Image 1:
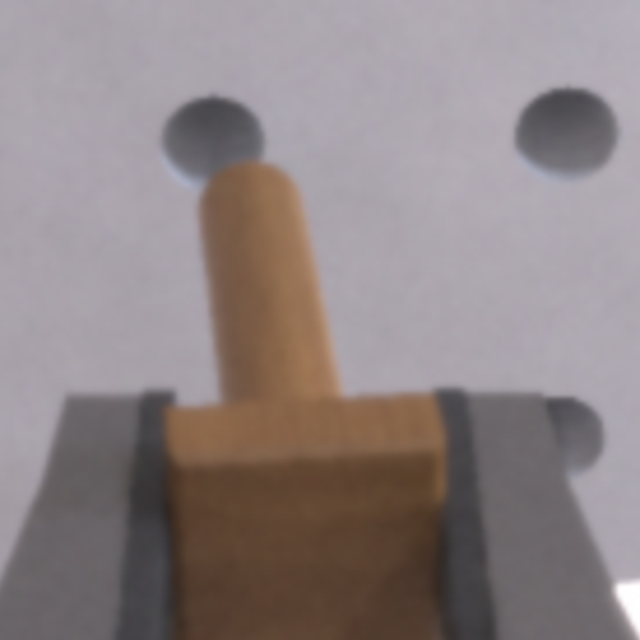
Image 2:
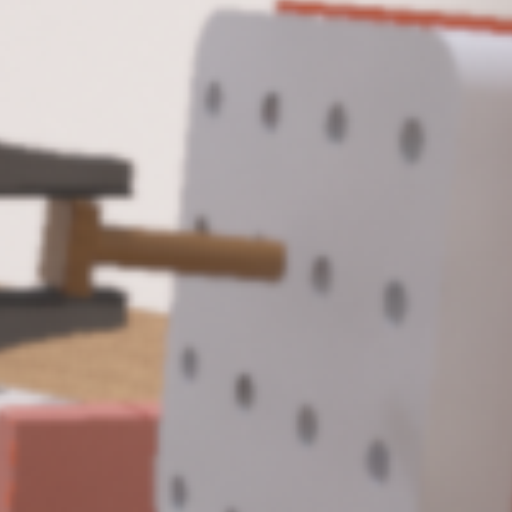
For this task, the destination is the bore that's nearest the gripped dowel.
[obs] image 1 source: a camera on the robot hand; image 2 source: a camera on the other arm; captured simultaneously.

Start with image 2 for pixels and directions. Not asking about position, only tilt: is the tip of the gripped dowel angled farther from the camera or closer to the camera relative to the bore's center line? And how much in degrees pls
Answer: 0.4° closer
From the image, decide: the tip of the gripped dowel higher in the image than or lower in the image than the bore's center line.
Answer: Higher
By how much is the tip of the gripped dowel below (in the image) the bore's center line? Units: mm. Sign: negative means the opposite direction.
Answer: -2
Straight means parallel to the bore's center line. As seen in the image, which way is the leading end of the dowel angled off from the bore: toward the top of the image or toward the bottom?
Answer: bottom
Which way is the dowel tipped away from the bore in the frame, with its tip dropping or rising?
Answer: dropping
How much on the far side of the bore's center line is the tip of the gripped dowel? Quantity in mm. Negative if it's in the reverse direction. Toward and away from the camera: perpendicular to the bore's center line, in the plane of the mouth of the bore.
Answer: -1
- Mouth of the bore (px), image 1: (212, 144)
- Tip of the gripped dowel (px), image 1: (250, 209)
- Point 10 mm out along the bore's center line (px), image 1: (214, 221)
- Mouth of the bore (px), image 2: (321, 277)
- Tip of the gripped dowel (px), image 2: (277, 261)
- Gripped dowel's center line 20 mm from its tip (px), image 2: (154, 250)
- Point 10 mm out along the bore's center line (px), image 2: (261, 275)
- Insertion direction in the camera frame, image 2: [0.87, 0.03, 0.50]
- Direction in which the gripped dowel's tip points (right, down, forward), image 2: [0.87, 0.08, 0.49]
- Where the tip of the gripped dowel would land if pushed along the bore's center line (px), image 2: (324, 263)
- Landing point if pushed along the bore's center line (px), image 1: (247, 150)
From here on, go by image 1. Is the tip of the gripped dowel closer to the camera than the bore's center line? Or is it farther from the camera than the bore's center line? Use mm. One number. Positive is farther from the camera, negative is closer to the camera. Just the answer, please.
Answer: 1
